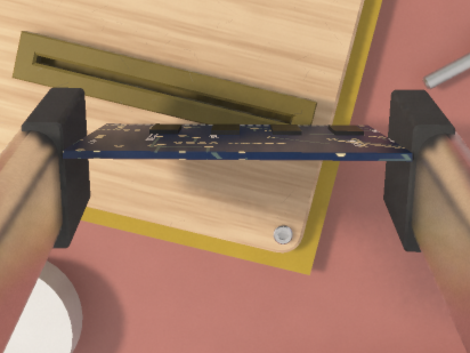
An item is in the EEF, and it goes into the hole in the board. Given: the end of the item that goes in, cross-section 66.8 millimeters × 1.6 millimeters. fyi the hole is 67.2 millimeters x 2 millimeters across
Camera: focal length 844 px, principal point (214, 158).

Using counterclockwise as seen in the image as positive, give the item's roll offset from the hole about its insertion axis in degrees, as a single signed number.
13

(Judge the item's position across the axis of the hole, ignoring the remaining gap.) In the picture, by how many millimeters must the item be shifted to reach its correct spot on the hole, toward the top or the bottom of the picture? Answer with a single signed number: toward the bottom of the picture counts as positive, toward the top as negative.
-9.5 mm

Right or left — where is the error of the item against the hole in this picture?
Right

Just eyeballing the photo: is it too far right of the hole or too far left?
It's too far right.

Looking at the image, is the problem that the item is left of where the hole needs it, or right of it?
It's right of it.
